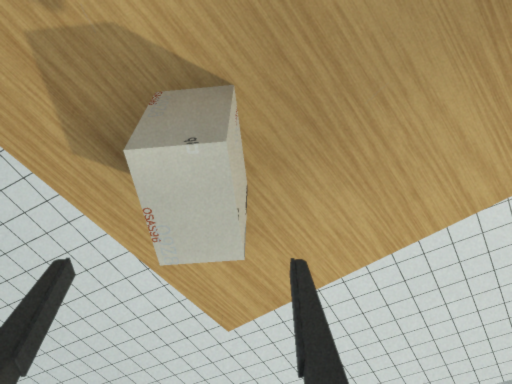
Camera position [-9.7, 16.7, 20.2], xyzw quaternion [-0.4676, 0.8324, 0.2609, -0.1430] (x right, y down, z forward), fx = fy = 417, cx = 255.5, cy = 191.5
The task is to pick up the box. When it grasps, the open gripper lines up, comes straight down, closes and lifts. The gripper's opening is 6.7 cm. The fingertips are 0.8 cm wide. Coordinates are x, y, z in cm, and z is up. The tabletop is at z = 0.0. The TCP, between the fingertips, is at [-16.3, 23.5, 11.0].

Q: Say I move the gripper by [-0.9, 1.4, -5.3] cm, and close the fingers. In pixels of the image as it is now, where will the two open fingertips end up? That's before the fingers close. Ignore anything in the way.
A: [109, 202] and [264, 203]

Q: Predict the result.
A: It's held firmly, and lifts cleanly.
